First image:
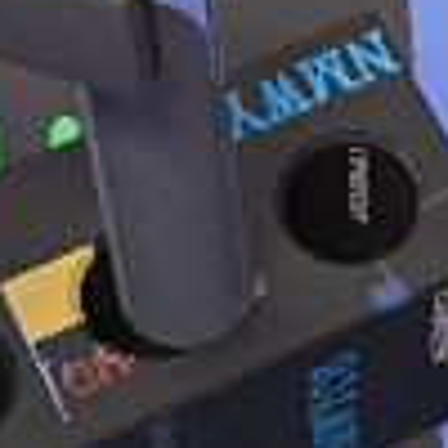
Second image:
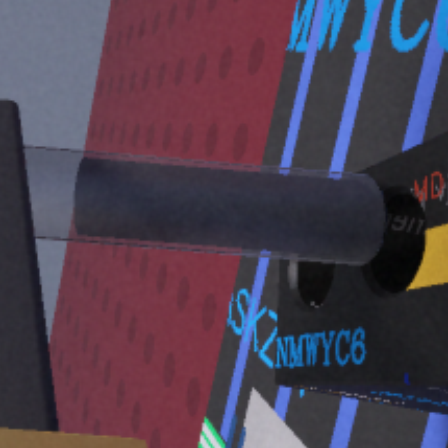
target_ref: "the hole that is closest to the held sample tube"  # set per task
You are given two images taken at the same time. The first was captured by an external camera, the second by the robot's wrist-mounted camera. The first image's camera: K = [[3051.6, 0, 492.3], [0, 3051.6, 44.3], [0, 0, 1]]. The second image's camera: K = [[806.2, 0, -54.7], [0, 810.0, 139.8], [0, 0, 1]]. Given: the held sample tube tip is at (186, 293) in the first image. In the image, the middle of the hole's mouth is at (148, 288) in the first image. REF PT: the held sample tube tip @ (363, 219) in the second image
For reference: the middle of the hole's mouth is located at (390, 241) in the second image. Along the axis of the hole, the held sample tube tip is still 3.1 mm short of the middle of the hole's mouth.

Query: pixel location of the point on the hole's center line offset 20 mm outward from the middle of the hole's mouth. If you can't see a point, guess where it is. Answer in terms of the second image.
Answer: (287, 223)

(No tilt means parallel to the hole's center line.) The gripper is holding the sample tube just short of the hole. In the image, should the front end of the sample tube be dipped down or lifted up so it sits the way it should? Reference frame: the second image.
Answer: down

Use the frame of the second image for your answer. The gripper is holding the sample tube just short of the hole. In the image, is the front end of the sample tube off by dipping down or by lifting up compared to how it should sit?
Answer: up

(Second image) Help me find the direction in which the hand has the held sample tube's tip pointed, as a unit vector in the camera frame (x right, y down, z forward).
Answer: [1.00, 0.08, 0.03]

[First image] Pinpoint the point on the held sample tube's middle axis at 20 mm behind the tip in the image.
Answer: (173, 213)

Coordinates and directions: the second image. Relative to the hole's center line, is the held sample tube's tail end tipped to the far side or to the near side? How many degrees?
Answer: near side, 1°

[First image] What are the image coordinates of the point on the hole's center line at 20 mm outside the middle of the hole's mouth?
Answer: (138, 221)

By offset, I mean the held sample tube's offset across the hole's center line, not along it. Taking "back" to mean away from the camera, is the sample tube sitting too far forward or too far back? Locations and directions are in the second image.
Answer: too far back

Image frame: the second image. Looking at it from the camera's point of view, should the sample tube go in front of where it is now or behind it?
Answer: front

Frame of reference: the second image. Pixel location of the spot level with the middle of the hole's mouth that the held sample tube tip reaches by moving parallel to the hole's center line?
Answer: (379, 222)

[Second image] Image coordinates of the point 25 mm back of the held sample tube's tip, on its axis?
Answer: (238, 209)

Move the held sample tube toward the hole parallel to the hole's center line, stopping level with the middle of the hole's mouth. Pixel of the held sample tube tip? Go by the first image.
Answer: (188, 303)

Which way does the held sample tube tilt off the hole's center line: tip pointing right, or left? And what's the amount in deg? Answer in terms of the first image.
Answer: right, 1°
